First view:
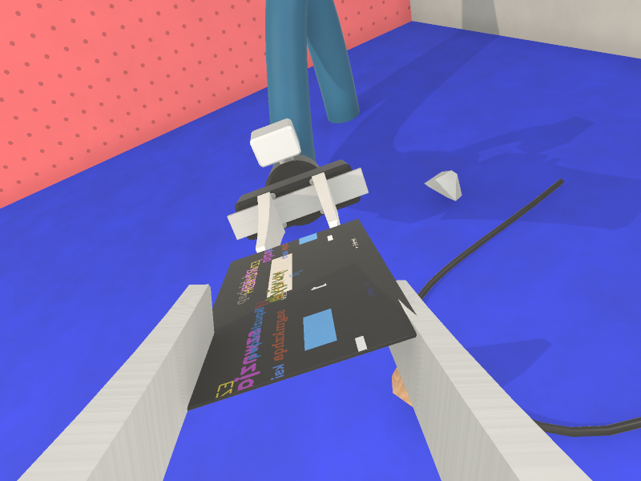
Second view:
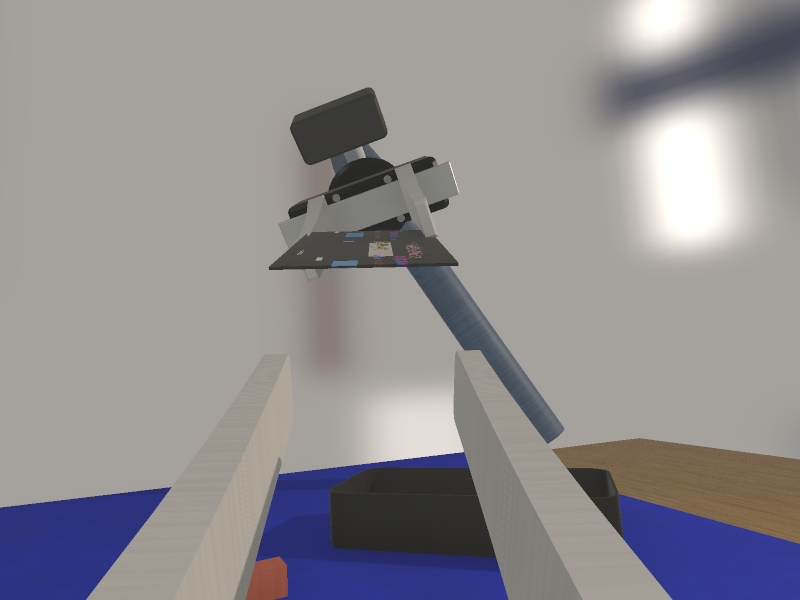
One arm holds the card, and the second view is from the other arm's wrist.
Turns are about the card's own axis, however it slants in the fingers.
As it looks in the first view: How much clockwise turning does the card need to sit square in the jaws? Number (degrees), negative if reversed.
+18.6
